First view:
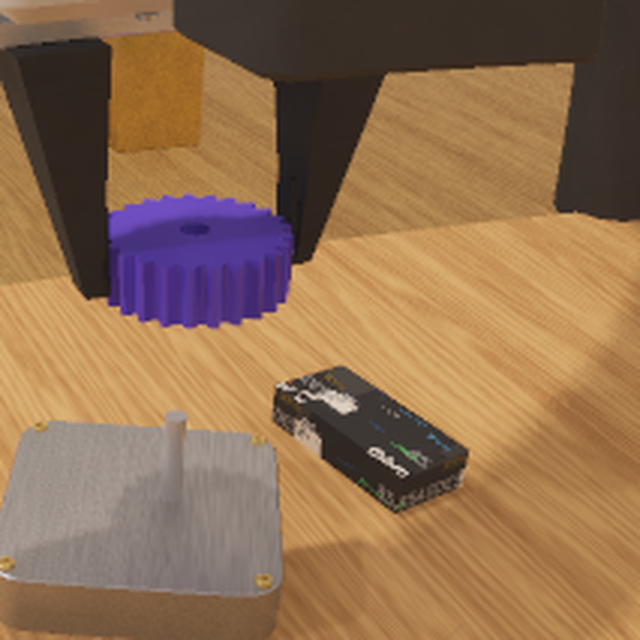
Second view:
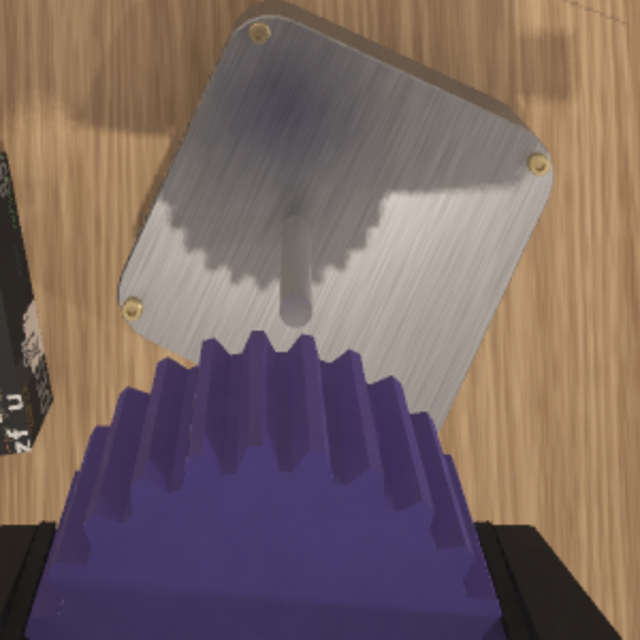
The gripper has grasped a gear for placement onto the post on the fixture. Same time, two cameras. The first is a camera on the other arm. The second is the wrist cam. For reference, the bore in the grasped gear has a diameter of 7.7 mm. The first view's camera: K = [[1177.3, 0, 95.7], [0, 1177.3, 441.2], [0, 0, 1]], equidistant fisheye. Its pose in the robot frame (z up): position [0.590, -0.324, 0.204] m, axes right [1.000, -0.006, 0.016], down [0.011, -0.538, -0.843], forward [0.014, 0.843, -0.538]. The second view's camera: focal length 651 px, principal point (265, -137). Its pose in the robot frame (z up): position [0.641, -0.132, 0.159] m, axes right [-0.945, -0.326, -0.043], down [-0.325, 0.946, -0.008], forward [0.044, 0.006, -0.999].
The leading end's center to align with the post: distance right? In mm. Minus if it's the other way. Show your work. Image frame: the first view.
Leading end at (194, 285), post at (176, 415)
Gap along the axis ≈ 36.6 mm
Pushed straight on, it lands at (186, 410)
Its miss has a component of 10.1 px right
Scale that way ≈ 3.77 px/mm
Offset = 10.1 / 3.77 = 2.7 mm
Final answer: -2.7
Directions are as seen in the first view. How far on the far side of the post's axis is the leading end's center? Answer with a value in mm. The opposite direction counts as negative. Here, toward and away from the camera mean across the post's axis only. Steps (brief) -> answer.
The first view: leading end at (194, 285), post at (176, 415)
The second view: leading end at (266, 530), post at (295, 311)
Let g be the gap along the axis, d the offset away from the first view's camera, and s the offset to the right in the first view
s ≈ 2.7 mm
In the first view it looks 32.9 mm out along the axis: 0.86 g + 0.52 d = 32.9
In the second view it looks -3.7 mm across the axis (right is positive): -0.42 d - 0.91 s = -3.7
Solving: g = 36.5 mm, d = 3.0 mm
Final answer: +3.0
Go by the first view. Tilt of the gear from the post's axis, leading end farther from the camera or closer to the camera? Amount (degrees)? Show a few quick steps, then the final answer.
Leading end at (194, 285)
10 mm back along its center line: (194, 249)
If it were straight, that would be at (196, 249)
The difference has a component of 0.2 px closer to the camera
At about 1.57 px/mm, that's 0.2 / 1.57 = 0.1 mm
Its back end leans asin(0.1 / 10) = 1° that way, so its leading end points farther from the camera
Final answer: farther, 1 degree
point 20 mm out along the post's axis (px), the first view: (180, 348)
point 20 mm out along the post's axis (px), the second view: (296, 404)
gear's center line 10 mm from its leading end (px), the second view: (266, 628)
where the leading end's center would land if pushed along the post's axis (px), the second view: (274, 319)
